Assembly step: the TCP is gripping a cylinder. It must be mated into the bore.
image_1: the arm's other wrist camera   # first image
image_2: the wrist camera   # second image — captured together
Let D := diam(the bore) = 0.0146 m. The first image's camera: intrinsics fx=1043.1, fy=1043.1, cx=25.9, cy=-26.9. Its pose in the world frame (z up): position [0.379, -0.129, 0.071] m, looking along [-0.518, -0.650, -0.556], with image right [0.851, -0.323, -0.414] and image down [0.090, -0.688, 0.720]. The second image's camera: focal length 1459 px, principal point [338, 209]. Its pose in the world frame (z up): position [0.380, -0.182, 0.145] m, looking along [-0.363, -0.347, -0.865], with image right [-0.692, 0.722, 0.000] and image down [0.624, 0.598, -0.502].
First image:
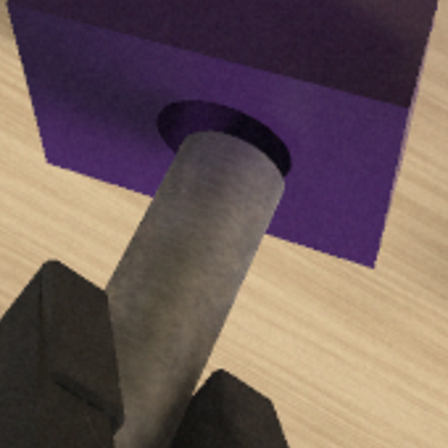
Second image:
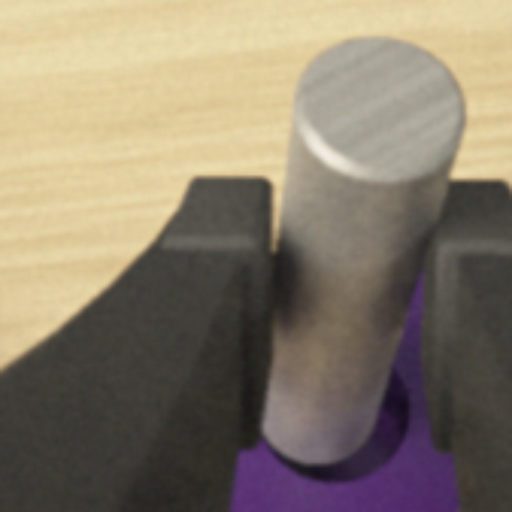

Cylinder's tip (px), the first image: [233, 163]
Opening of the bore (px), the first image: [222, 143]
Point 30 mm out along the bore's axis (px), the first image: [118, 417]
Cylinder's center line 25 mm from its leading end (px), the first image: [129, 376]
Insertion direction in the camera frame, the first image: [0.41, -0.72, 0.56]
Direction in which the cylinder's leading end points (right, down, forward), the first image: [0.49, -0.66, 0.57]
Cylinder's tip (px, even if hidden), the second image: [316, 409]
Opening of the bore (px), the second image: [334, 410]
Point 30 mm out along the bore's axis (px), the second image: [333, 262]
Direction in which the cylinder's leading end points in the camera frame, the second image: [-0.09, 0.50, 0.86]
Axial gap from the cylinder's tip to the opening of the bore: 1.7 mm
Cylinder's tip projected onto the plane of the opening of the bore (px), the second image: [316, 416]
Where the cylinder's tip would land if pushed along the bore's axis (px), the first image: [238, 150]

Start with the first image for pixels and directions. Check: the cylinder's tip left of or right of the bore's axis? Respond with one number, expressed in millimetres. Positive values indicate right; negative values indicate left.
1.8

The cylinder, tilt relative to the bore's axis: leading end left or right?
Right

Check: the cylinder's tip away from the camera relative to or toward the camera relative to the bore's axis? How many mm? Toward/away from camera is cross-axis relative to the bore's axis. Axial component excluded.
Away, 0.2 mm

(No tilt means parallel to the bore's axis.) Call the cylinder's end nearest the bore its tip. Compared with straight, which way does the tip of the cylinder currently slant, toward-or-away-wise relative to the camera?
Away from the camera
